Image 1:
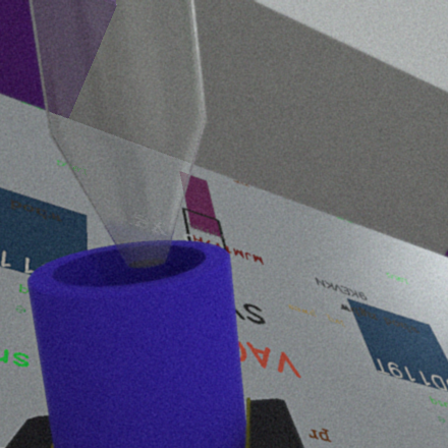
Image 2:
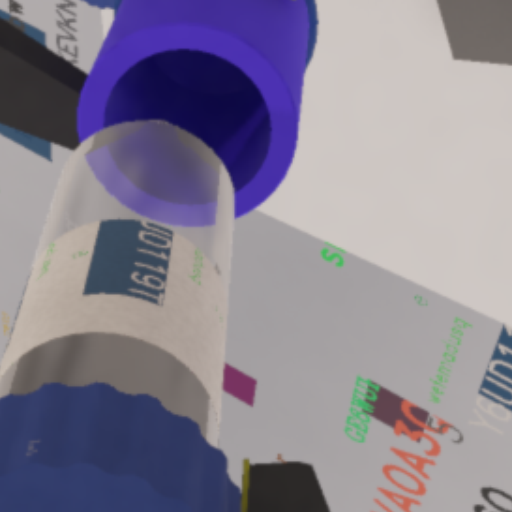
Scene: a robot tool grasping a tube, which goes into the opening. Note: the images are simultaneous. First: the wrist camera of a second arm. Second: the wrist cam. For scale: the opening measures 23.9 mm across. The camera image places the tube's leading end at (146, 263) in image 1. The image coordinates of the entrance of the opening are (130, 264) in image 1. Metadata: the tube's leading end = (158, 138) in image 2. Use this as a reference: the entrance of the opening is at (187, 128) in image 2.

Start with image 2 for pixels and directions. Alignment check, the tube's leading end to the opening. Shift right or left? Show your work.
Leading end at (158, 138), opening at (187, 128)
Gap along the axis ≈ 0.7 mm
Pushed straight in, it lands at (158, 136)
Its miss has a component of 25.2 px left
Scale that way ≈ 7.08 px/mm
Offset = 25.2 / 7.08 = 3.6 mm
Answer: Right

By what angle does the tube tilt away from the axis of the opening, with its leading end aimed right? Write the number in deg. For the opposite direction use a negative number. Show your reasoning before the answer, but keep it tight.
Leading end at (158, 138)
50 mm back along its center line: (124, 316)
If it were straight, that would be at (104, 313)
The difference has a component of 20.5 px right
At about 8.91 px/mm, that's 20.5 / 8.91 = 2.3 mm
Its back end leans asin(2.3 / 50) = 3° that way, so its leading end points left
Answer: -3

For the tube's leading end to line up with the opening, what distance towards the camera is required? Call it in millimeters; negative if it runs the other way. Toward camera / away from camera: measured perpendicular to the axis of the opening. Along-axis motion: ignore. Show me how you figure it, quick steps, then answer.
Image 2: leading end at (158, 138), opening at (187, 128)
Image 1: leading end at (146, 263), opening at (130, 264)
Let g be the gap along the axis, d the offset away from image 2's camera, and s the offset to the right in image 2
s ≈ -3.6 mm
In image 2 it looks 2.5 mm out along the axis: 0.4 g + 0.92 d + 0.02 s = 2.5
In image 1 it looks -0.1 mm out along the axis: 0.97 g + 0.24 s = -0.1
Solving: g = 0.8 mm, d = 2.5 mm
Answer: 2.5

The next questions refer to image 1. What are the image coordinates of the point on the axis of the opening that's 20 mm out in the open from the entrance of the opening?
(113, 136)

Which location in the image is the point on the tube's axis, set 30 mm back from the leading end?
(120, 62)

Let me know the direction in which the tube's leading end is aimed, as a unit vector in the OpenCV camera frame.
[0.09, 0.97, 0.21]

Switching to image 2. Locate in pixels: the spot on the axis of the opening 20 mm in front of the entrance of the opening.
(171, 188)

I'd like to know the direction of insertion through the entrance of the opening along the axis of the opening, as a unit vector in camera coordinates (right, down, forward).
[0.06, -0.45, 0.89]

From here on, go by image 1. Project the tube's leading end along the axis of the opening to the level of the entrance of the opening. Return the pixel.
(147, 267)
